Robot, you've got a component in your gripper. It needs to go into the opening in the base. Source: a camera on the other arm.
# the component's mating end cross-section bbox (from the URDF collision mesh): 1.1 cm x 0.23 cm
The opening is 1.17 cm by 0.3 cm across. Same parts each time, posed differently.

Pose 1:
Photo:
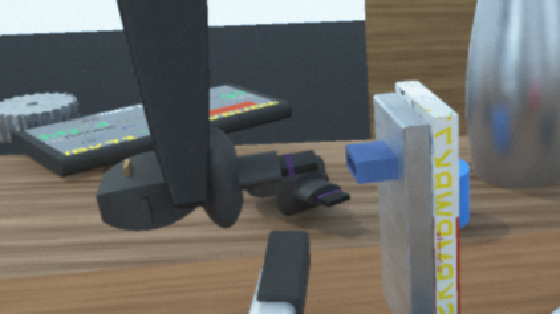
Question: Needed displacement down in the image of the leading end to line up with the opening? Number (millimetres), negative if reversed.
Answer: +2.3
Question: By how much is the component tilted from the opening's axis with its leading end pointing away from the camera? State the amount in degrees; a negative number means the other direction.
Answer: -5
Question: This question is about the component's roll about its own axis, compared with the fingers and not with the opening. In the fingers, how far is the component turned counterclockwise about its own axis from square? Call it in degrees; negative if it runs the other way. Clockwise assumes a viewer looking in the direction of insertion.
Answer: -18
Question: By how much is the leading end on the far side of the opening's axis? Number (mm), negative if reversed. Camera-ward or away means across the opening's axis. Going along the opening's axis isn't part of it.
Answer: +4.4
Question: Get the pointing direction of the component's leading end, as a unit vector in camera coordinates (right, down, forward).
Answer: [0.97, -0.18, 0.13]

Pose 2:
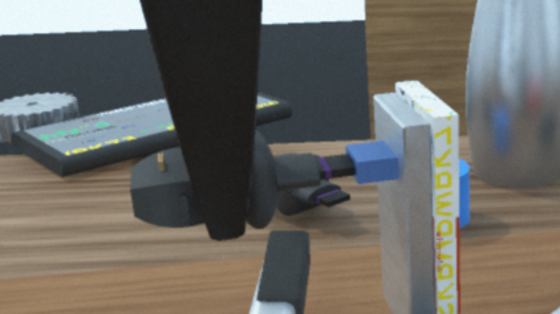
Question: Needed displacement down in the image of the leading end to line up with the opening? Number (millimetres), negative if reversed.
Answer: 0.0
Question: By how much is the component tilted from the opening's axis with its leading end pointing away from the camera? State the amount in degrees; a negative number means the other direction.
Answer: 0
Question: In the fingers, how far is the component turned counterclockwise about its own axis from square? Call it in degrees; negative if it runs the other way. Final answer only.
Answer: +16
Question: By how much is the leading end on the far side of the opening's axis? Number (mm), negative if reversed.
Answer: +0.2
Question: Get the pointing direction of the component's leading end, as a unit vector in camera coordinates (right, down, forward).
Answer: [0.97, -0.13, 0.22]

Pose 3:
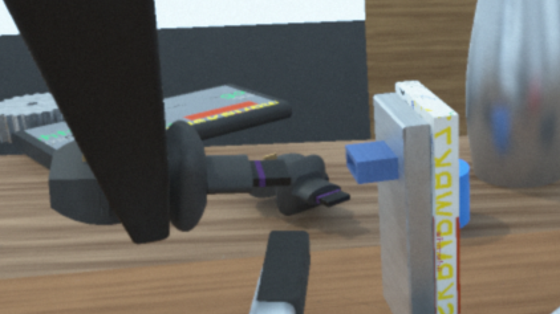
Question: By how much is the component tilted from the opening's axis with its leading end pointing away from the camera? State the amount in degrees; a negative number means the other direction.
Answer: +3
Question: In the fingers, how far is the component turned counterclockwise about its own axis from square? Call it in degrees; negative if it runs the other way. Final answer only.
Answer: +19
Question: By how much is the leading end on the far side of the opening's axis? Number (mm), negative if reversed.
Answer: -5.3
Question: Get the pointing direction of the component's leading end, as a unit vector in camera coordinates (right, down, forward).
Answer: [0.96, -0.03, 0.28]

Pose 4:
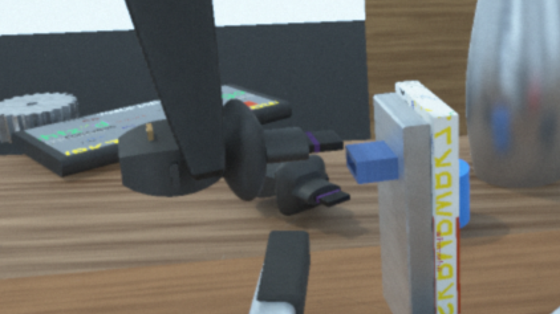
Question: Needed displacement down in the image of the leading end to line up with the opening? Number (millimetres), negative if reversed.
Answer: +6.8
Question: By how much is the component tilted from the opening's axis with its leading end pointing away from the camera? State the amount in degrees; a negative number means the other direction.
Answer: +4
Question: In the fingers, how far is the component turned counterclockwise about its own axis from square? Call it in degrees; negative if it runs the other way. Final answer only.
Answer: -18
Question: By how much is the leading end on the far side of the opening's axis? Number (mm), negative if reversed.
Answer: +2.6
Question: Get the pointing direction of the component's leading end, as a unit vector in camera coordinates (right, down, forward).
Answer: [0.95, -0.11, 0.29]
